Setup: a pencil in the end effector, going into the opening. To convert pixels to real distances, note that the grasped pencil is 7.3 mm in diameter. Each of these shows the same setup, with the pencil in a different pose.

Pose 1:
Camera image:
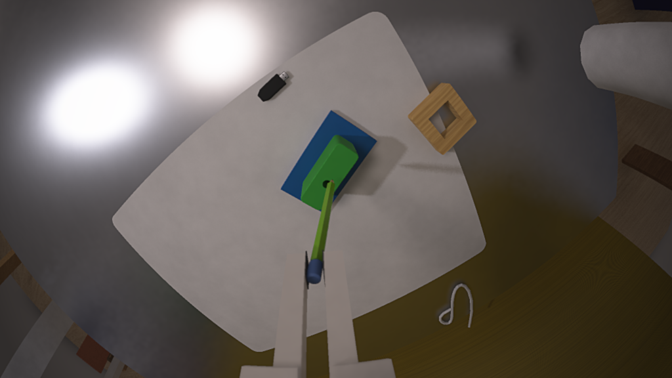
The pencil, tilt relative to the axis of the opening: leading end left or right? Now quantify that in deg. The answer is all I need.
7° right
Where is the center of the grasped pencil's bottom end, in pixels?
(332, 179)

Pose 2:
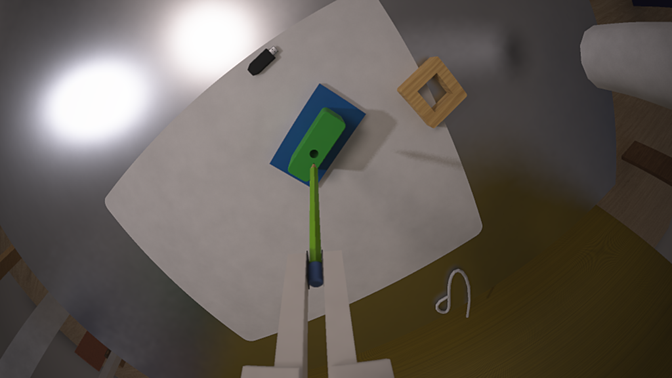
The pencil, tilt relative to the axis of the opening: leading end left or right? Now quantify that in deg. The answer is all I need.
1° left
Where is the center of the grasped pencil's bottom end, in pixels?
(313, 163)
